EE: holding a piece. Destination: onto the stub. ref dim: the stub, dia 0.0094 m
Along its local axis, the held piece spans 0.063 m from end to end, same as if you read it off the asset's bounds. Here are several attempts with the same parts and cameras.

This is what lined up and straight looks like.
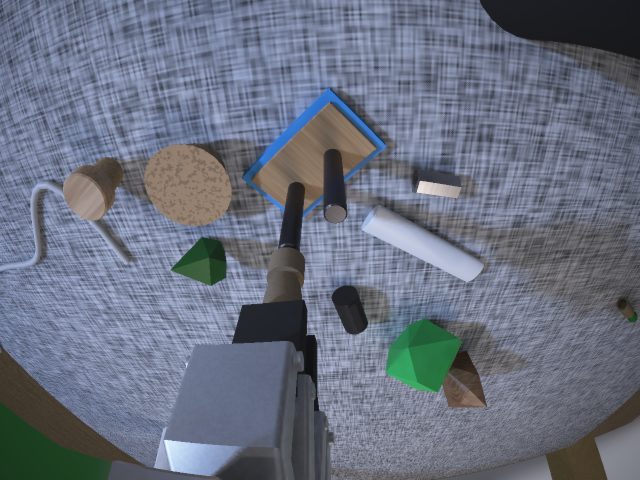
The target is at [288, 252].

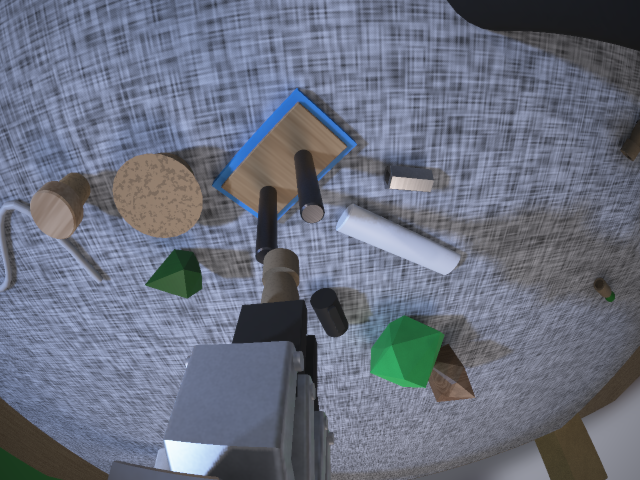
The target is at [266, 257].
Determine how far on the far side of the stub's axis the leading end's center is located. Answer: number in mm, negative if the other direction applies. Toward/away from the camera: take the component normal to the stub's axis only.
1.6

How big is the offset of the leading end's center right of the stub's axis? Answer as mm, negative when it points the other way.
6.1

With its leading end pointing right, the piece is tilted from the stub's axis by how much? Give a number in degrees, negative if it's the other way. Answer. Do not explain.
2
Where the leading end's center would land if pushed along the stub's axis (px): [281, 259]

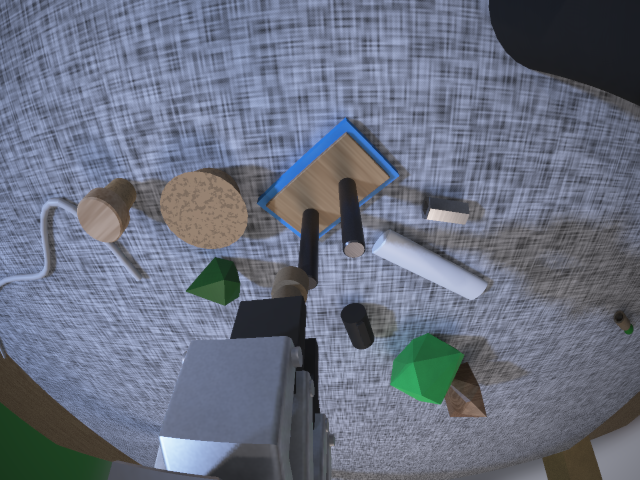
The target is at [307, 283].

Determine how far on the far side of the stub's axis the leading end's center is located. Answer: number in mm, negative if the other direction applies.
-3.4

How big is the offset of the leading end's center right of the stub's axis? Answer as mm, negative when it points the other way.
-6.6

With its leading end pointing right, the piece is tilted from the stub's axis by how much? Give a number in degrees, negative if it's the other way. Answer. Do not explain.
3
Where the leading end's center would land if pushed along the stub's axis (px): [292, 276]

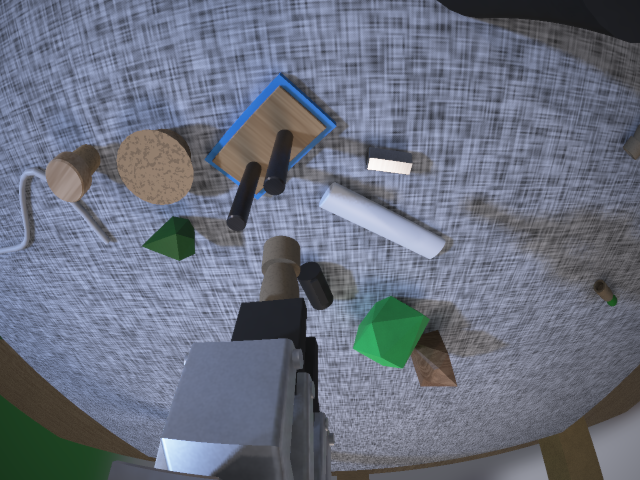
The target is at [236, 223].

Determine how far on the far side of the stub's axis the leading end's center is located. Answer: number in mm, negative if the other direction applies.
-10.6

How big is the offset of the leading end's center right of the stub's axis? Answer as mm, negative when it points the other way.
21.3

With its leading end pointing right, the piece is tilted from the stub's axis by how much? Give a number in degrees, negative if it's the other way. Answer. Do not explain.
-4
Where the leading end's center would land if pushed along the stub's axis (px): [286, 216]

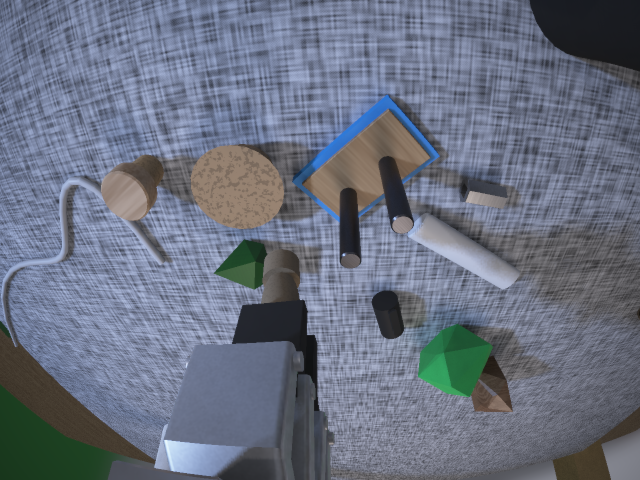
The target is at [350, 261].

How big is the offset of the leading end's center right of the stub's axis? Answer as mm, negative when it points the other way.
-28.3

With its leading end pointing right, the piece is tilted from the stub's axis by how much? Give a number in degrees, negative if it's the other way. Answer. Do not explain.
-6
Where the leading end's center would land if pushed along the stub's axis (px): [282, 257]

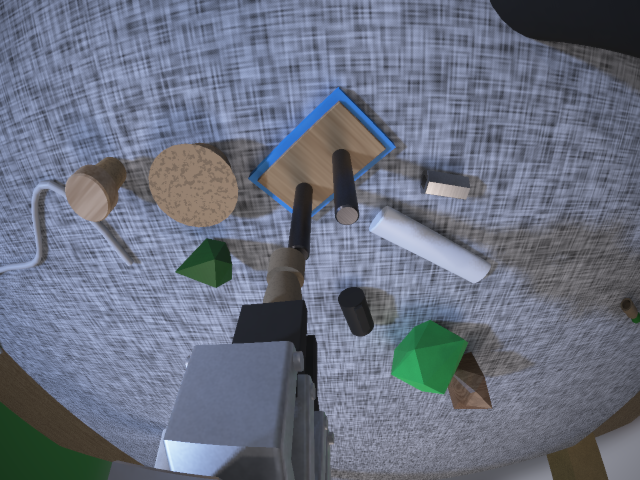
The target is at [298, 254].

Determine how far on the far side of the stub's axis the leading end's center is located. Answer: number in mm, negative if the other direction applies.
1.6

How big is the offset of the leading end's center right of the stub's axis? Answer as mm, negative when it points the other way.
-4.1

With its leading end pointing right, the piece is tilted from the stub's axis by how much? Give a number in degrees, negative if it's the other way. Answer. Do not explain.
0
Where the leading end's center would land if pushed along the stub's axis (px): [288, 256]

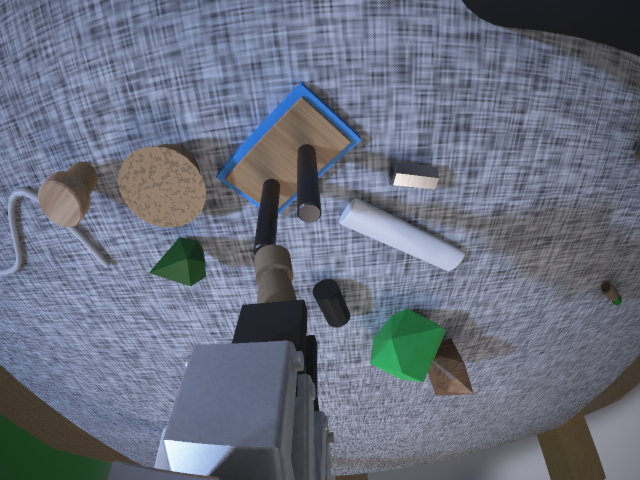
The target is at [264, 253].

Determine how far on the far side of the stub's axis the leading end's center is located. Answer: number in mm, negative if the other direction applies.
-1.4

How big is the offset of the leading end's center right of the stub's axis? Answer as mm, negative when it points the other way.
3.6

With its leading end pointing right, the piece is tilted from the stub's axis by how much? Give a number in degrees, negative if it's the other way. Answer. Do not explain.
-6
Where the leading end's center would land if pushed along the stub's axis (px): [273, 251]

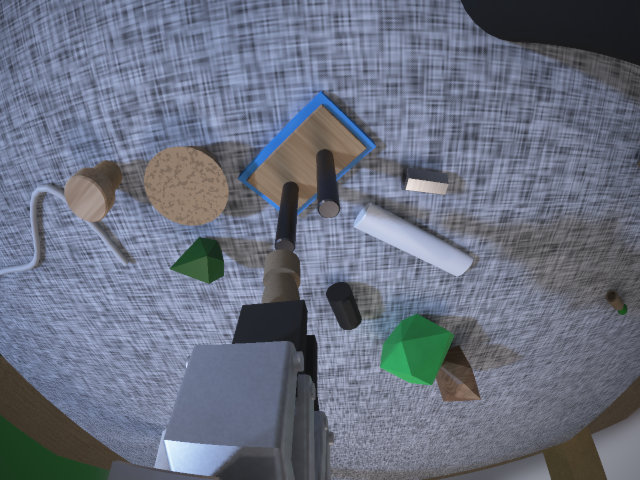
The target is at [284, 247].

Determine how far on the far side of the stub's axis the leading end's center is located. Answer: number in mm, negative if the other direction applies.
-1.7

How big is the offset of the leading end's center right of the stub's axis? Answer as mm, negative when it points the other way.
-0.4

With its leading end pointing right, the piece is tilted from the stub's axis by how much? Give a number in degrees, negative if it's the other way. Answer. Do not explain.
-2
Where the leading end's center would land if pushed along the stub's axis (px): [284, 244]
